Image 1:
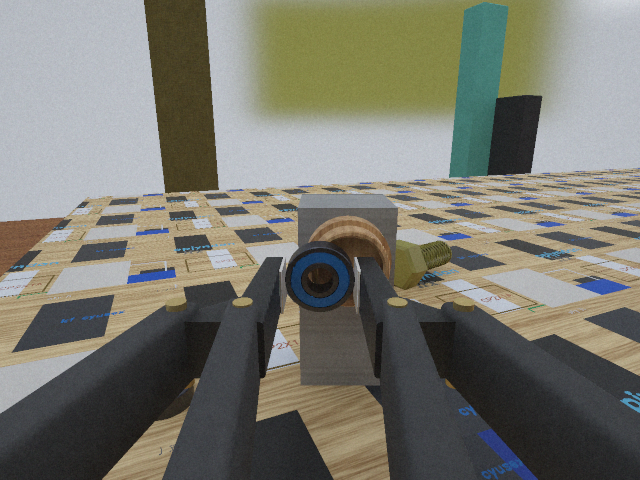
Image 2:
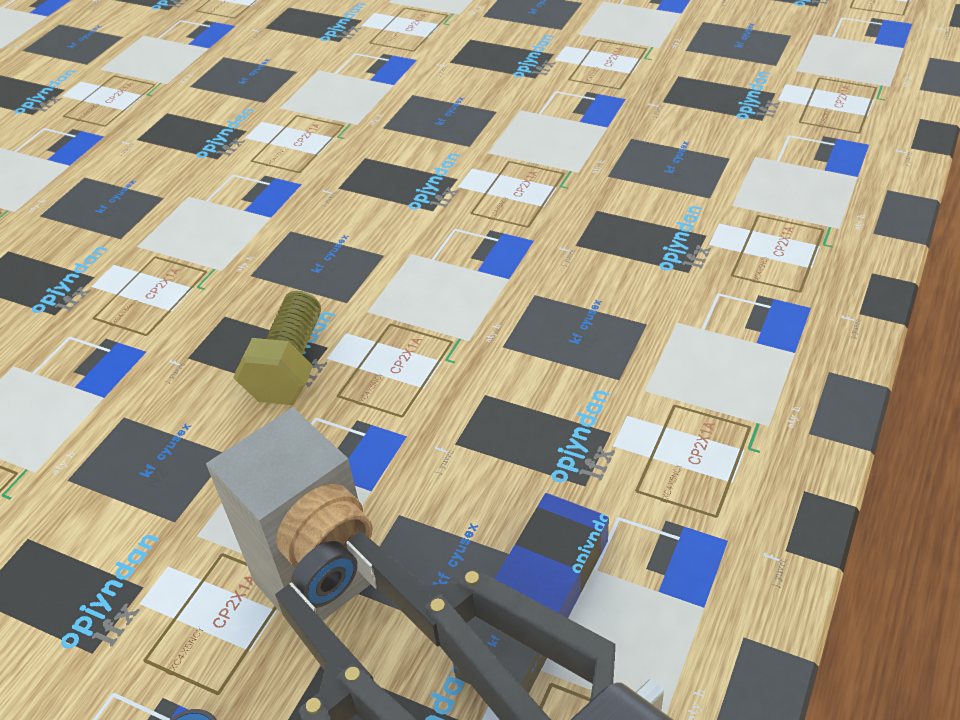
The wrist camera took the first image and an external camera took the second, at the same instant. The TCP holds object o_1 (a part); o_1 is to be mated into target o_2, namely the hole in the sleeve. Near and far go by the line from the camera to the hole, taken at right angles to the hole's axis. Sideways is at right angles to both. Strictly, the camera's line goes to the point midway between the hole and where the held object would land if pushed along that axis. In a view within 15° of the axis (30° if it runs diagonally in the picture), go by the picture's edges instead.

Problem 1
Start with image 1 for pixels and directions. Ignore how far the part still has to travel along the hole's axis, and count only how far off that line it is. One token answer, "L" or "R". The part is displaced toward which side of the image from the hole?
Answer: L
